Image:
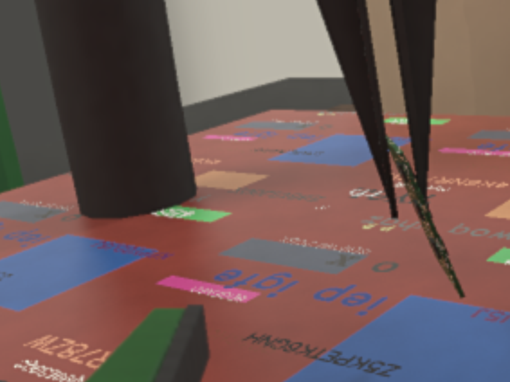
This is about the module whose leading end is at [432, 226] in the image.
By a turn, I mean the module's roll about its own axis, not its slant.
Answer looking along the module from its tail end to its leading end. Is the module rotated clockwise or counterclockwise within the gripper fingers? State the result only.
Clockwise
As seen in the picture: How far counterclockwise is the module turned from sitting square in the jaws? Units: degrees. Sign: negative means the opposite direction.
15
